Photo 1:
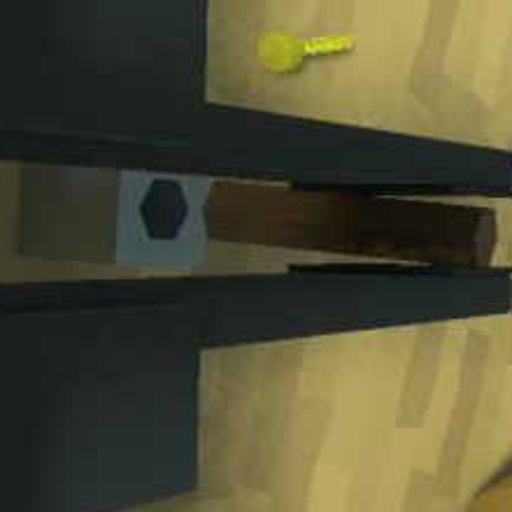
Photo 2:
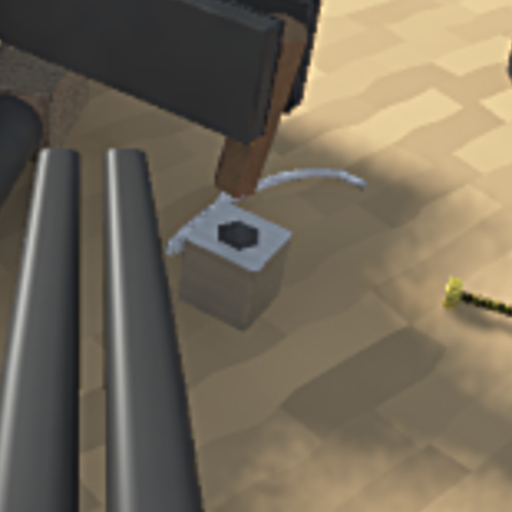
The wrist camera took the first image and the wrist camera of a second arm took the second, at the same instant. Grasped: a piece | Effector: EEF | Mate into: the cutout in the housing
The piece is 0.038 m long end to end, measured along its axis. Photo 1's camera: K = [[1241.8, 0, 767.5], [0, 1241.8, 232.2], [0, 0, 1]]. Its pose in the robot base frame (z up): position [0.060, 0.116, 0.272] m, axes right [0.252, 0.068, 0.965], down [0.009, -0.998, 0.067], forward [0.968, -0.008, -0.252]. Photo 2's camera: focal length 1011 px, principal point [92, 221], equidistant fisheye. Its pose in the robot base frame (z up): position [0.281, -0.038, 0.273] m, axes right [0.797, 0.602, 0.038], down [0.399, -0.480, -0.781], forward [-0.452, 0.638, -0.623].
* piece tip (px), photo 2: [235, 182]
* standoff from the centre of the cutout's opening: 11.8 mm
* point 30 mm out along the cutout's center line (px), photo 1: [347, 223]
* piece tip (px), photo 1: [220, 210]
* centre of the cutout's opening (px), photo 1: [164, 209]
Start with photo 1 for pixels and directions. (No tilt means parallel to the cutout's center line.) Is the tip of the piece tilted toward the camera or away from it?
toward
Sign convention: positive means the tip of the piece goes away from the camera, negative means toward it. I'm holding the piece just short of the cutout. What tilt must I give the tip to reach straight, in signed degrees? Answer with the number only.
9
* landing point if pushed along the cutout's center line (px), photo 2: [228, 228]
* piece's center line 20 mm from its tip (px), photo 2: [259, 107]
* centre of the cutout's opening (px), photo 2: [238, 235]
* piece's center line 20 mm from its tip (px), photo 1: [357, 224]
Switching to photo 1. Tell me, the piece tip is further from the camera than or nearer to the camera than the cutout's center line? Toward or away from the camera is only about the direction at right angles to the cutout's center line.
nearer
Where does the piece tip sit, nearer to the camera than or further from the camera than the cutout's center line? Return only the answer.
nearer
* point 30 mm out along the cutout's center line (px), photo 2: [258, 113]
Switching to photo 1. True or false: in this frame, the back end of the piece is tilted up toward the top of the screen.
False
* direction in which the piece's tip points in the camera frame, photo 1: [-0.99, -0.10, 0.10]
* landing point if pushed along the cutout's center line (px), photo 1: [149, 205]
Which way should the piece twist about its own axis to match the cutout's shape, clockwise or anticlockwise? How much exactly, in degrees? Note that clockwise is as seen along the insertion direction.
0°
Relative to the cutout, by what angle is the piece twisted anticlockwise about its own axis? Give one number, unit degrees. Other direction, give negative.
0
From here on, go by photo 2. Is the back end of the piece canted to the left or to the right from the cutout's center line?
right
